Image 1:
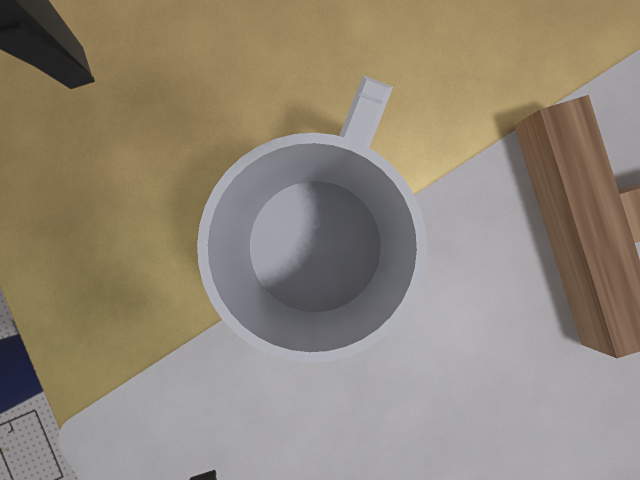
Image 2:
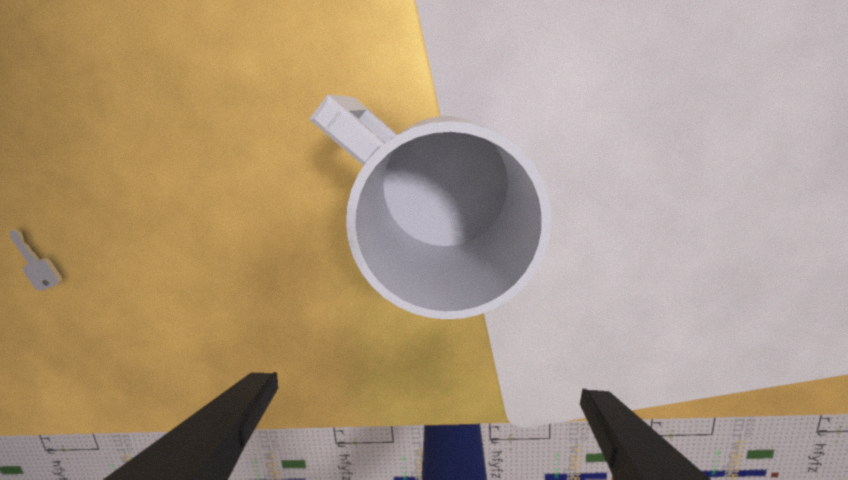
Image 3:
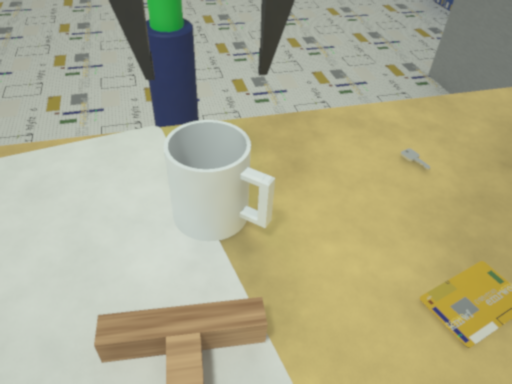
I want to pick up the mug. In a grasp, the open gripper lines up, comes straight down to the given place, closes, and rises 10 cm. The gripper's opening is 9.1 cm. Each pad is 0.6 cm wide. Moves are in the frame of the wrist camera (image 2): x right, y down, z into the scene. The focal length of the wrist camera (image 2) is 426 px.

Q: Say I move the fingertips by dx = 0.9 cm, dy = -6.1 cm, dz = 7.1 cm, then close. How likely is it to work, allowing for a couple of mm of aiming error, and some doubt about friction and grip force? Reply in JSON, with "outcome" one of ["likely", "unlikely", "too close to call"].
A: {"outcome": "likely"}
